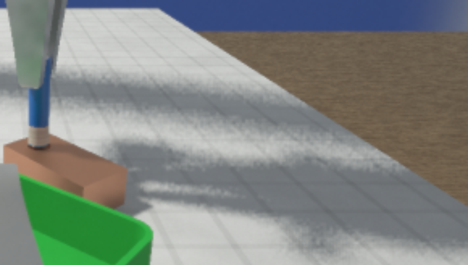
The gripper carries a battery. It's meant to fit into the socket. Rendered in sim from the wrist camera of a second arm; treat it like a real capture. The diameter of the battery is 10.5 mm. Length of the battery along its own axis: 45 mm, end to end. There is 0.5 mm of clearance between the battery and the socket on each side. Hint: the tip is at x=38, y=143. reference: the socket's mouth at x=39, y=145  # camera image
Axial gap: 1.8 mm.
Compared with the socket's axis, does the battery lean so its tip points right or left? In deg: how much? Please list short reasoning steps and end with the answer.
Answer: Tip at x=38, y=143
20 mm back along its center line: x=38, y=105
If it were straight, that would be at x=39, y=105
The difference has a component of 0.5 px left
At about 2.08 px/mm, that's 0.5 / 2.08 = 0.2 mm
Its tail end leans asin(0.2 / 20) = 1° that way, so its tip points right
=> 1 deg right
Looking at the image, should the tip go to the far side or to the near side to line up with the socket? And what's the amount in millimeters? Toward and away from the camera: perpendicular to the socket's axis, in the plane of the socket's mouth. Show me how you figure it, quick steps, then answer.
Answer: Tip at x=38, y=143, socket at x=39, y=145
Gap along the axis ≈ 1.8 mm
Pushed straight in, it lands at x=38, y=146
Its miss has a component of 1.2 px to the near side
Scale that way ≈ 0.84 px/mm
Offset = 1.2 / 0.84 = 1.4 mm
=> 1.4 mm to the far side
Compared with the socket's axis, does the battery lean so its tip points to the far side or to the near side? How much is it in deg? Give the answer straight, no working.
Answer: 1 deg to the near side
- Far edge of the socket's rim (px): x=39, y=140
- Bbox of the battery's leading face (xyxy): [28, 139, 48, 147]
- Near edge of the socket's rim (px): x=39, y=150
